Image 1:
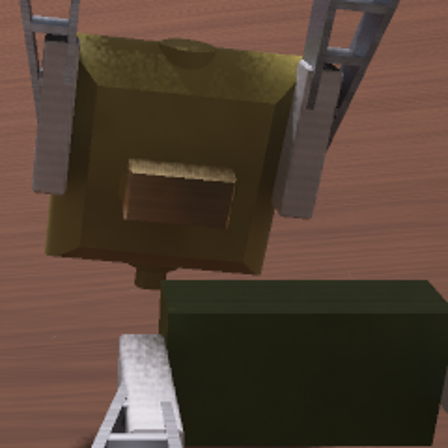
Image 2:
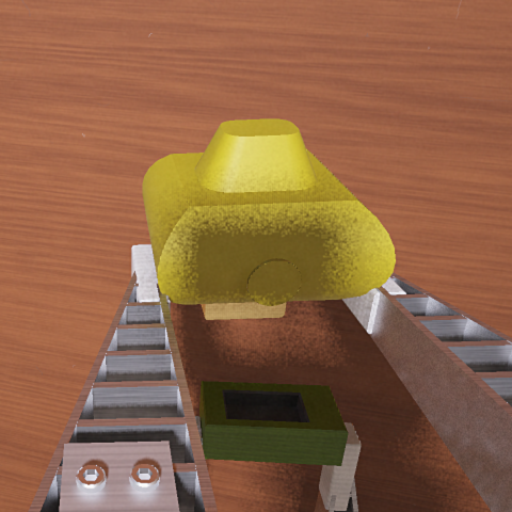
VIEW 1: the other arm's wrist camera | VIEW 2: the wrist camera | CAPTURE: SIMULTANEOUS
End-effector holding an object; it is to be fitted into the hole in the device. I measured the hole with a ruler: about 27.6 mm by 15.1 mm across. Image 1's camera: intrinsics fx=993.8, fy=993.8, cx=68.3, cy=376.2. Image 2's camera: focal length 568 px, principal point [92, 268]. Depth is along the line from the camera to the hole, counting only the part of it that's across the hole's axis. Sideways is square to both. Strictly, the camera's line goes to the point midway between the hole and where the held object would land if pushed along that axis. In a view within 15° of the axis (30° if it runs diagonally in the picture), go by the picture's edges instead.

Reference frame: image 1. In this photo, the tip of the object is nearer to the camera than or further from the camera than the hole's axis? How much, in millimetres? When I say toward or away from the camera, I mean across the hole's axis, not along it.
16.7 mm nearer

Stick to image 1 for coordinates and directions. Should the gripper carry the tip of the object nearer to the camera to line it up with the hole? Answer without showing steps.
no

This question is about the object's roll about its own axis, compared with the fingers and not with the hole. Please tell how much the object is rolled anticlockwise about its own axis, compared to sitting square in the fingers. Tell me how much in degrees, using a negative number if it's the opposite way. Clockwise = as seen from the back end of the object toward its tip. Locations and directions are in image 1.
0

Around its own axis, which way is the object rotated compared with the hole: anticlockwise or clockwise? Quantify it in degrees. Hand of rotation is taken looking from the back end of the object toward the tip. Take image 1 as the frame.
6° anticlockwise

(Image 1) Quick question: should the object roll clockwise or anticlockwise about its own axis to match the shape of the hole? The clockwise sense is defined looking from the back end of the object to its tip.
clockwise

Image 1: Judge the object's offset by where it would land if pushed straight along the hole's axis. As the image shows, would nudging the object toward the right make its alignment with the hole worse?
No

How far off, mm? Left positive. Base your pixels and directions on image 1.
7.7 mm

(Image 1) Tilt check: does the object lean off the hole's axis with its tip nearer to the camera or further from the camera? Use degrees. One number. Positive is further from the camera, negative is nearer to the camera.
3
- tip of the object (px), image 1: [180, 201]
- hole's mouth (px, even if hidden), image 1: [275, 339]
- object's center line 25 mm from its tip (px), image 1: [170, 165]
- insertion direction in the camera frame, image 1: [0.00, 0.45, -0.89]
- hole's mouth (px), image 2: [264, 405]
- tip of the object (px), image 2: [240, 308]
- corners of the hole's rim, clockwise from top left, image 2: [224, 390], [298, 393], [307, 421], [228, 417]
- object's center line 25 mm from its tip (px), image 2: [247, 237]
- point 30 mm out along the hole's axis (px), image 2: [272, 337]
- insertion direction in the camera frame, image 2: [0.04, 0.89, 0.45]
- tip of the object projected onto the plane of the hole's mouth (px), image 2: [229, 426]
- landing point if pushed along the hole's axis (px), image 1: [206, 279]

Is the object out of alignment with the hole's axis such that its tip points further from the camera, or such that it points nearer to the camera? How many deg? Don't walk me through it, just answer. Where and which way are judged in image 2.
3° further

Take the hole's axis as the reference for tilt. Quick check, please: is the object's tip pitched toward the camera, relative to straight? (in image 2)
No
